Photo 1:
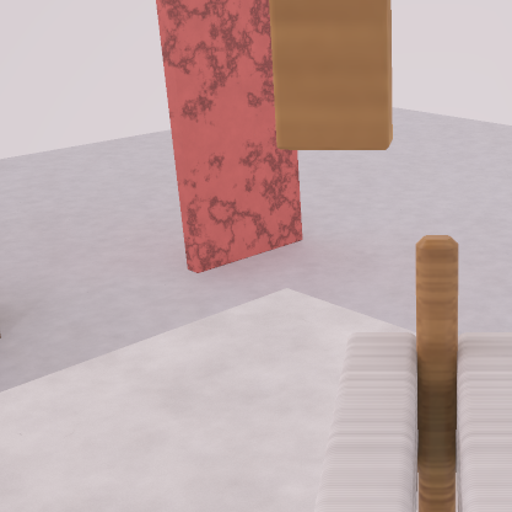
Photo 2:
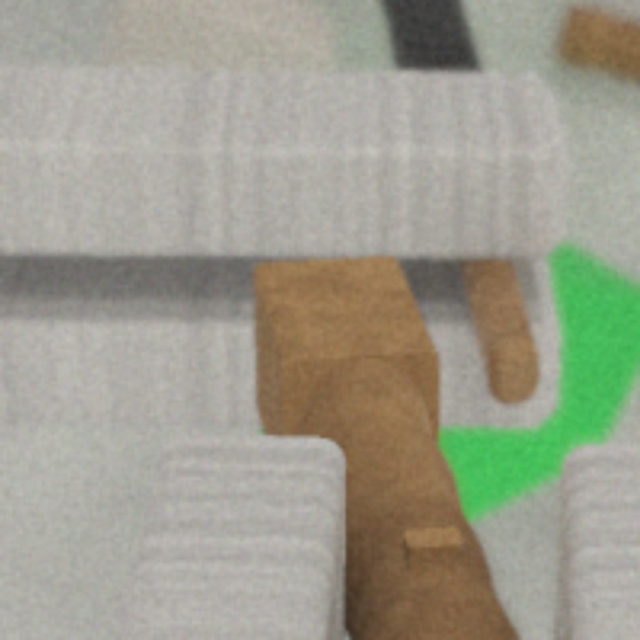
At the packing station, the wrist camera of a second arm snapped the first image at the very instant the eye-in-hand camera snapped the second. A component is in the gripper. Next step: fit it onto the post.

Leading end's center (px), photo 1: [337, 145]
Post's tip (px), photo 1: [437, 237]
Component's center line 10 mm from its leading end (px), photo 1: [334, 45]
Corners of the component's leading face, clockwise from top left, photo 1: [275, 150], [290, 140], [393, 141], [388, 150]
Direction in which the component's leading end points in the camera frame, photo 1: [-0.01, 0.95, 0.33]
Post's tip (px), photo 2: [514, 378]
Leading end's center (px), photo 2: [326, 335]
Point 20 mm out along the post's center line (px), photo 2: [546, 504]
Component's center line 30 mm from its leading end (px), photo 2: [403, 557]
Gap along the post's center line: 14.9 mm
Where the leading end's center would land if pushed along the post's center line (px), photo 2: [318, 250]
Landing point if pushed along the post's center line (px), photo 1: [343, 277]

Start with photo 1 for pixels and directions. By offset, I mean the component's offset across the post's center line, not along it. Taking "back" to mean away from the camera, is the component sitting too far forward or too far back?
too far forward

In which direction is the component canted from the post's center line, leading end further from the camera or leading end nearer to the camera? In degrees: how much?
Nearer, 6°

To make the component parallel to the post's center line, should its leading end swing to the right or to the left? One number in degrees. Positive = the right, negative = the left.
1

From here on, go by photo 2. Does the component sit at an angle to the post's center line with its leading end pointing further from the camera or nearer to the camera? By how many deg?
Nearer, 1°

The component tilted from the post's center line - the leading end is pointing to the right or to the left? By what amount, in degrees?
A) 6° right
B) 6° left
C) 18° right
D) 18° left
B

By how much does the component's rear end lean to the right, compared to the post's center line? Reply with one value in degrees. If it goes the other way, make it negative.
6
